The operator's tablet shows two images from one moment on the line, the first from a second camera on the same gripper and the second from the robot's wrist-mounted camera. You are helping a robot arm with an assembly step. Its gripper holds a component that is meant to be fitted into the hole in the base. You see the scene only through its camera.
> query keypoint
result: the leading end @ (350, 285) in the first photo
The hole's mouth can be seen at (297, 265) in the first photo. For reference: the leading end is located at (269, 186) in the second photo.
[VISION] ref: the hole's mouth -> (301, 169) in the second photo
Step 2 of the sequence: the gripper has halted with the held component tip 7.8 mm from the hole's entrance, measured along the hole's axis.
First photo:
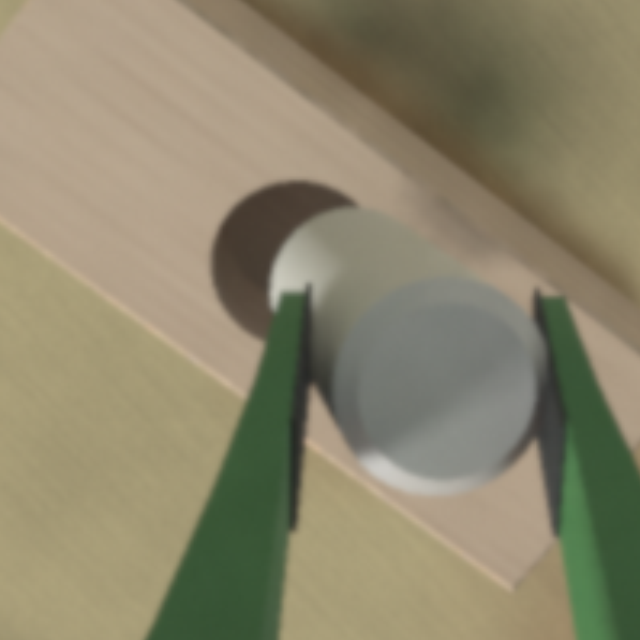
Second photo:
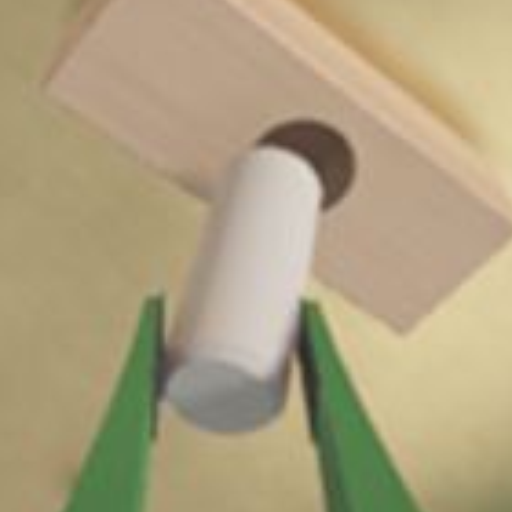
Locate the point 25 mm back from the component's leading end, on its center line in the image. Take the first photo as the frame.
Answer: (386, 325)
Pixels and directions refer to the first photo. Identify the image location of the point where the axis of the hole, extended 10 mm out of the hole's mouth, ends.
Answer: (293, 287)
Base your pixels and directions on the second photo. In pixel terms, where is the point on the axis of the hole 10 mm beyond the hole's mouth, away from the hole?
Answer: (305, 194)
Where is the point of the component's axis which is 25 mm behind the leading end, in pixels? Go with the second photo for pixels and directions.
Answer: (250, 268)
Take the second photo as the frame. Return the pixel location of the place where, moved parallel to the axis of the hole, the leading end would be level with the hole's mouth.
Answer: (267, 167)
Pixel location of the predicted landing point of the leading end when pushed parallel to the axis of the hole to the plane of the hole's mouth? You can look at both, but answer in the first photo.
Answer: (351, 268)
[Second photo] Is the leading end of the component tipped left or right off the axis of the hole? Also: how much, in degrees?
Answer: 11° right
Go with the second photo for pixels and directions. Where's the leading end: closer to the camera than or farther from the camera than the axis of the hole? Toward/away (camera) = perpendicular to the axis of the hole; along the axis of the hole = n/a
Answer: Closer
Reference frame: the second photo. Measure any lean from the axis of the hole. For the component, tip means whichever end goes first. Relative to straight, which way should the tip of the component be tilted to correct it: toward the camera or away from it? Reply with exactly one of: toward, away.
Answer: away
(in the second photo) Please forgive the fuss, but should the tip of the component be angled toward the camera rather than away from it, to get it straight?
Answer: No
